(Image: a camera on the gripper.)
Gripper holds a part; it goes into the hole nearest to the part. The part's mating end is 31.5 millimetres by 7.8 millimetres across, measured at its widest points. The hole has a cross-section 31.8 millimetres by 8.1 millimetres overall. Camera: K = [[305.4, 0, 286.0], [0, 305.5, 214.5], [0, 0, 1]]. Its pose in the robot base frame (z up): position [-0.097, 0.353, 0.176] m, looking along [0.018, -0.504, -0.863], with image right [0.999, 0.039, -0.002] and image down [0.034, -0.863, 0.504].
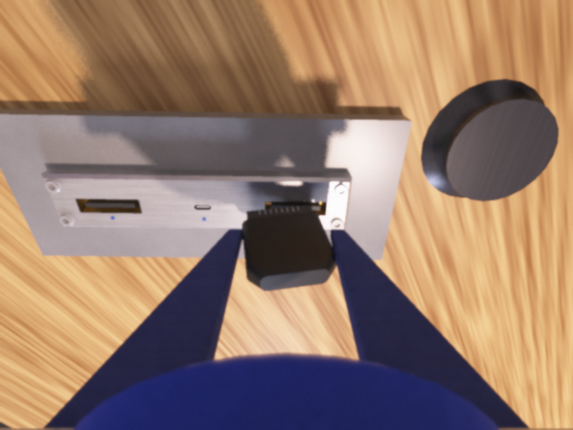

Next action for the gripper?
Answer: Tilt the part's tail end 10 degrees to the left and 7 degrees nearer to the camera, pivoting on its leading end. Move the part 9 mm to the right. Then guide it straight in.

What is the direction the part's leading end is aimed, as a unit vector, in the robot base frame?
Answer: [-0.18, 0.12, -0.98]

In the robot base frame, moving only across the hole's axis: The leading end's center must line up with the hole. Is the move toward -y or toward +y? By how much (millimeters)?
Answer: +y, 1 mm

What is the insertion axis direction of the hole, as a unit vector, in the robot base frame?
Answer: [0.00, 0.00, -1.00]

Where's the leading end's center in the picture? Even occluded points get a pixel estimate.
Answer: [278, 214]

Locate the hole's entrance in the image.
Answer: [295, 208]

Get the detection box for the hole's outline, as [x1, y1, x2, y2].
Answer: [264, 201, 327, 216]

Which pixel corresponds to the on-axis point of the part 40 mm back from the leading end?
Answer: [293, 274]

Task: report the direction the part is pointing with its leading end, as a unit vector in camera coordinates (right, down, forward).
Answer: [-0.17, -0.60, 0.78]

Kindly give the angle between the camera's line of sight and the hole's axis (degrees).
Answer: 29 degrees

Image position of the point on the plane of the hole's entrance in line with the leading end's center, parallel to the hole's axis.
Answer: [278, 209]
